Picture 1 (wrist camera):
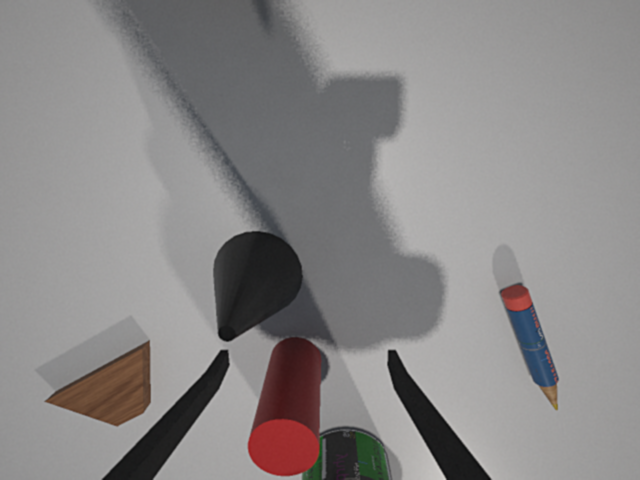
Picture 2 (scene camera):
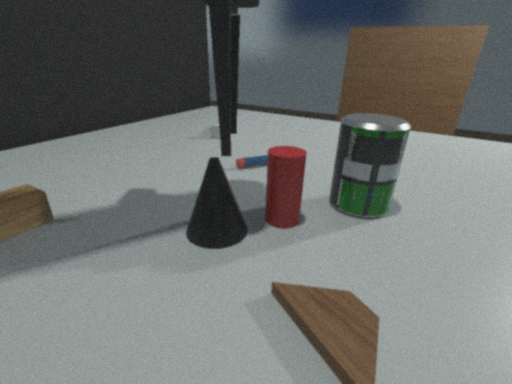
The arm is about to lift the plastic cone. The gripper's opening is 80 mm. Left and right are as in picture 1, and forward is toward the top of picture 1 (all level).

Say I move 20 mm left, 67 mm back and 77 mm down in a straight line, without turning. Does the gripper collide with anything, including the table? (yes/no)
no
